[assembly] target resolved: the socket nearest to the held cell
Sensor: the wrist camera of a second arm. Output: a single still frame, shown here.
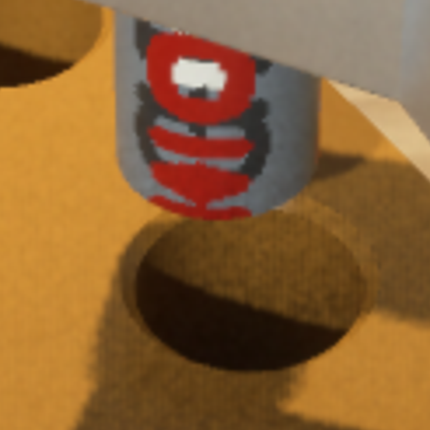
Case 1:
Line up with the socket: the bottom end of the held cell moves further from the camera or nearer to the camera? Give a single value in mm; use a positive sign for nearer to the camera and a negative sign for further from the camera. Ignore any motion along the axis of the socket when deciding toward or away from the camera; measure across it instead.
+1
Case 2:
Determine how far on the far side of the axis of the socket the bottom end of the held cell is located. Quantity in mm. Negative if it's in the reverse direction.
+1
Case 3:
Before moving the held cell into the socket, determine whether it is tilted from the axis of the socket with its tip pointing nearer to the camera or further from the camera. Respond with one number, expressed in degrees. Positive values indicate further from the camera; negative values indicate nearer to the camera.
-1.5
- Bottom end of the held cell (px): [217, 156]
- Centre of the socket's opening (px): [249, 277]
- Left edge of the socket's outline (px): [134, 275]
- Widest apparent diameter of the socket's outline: 230 px
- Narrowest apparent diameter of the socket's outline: 164 px
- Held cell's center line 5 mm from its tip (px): [218, 83]
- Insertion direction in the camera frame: [-0.07, 0.72, 0.69]
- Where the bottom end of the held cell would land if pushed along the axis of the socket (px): [216, 259]
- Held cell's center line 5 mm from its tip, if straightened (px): [218, 85]
